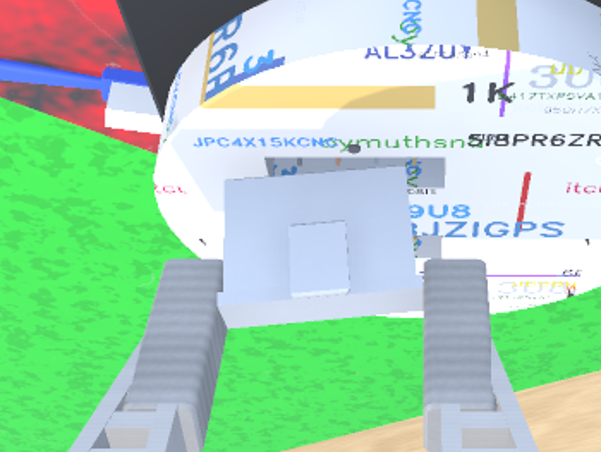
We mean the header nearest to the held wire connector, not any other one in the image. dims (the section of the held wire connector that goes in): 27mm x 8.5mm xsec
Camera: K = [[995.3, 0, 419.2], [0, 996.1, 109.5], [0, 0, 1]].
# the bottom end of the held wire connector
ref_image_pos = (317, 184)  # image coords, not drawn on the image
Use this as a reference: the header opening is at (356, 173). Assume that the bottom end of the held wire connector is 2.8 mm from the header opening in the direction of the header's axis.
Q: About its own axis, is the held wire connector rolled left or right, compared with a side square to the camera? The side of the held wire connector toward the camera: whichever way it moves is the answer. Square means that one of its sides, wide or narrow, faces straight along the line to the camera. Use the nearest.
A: Left
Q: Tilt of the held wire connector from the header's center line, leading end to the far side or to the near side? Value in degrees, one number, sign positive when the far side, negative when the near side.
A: -1.9
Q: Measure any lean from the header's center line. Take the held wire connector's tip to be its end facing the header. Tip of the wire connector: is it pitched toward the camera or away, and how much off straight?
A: Toward, 1.9°
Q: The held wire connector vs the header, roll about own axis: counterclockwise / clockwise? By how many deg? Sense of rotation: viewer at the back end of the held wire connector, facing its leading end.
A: 0.0 deg
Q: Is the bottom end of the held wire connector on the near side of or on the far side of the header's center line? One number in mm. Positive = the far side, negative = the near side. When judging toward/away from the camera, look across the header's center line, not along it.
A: -0.7
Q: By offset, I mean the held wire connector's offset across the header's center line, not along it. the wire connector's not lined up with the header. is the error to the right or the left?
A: to the left
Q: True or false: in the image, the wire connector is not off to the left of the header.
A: False
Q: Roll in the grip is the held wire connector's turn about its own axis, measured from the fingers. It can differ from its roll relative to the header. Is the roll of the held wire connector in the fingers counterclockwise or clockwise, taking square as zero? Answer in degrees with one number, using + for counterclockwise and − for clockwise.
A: -0.1
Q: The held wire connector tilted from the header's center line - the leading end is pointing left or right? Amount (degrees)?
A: Left, 5.7 deg
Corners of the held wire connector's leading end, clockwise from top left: (224, 178), (405, 163), (405, 190), (233, 204)
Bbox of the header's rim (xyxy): [264, 157, 445, 187]
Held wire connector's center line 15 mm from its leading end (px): (321, 276)
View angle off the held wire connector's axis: 61.7 deg
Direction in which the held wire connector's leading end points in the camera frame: [-0.10, -0.84, 0.53]
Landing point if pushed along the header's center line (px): (318, 168)
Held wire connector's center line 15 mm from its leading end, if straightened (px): (311, 274)
